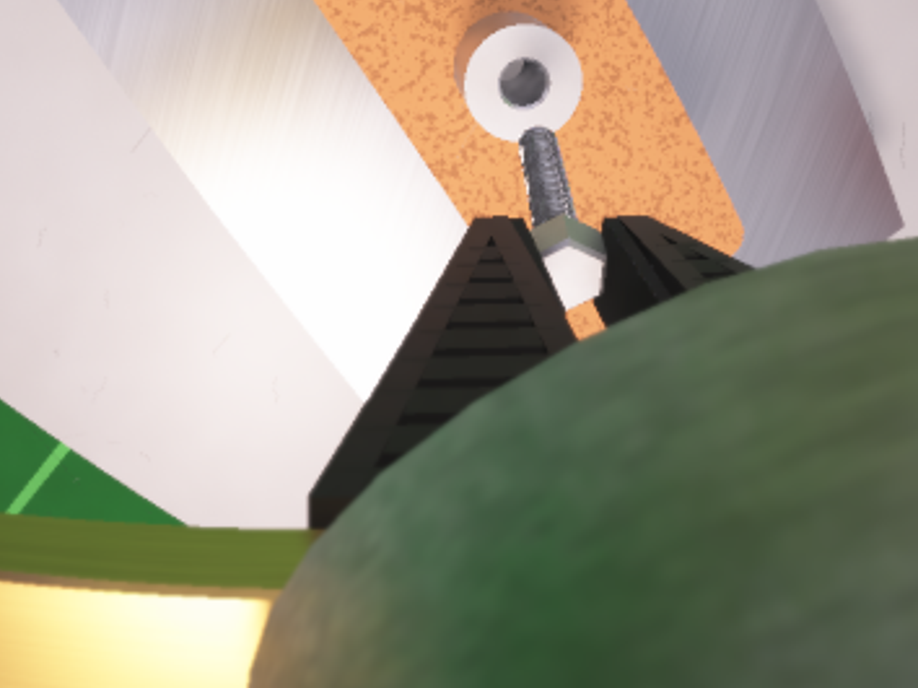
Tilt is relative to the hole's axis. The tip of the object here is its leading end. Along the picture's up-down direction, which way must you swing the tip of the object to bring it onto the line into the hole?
Downward
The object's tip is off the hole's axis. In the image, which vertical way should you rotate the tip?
Down
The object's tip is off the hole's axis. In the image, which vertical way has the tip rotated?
Up
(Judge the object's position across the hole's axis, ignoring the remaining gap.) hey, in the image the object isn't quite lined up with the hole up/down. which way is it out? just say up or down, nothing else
down
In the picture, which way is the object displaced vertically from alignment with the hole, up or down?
Down
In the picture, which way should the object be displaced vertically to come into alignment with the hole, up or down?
Up
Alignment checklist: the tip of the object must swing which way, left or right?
left
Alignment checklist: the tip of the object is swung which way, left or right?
right
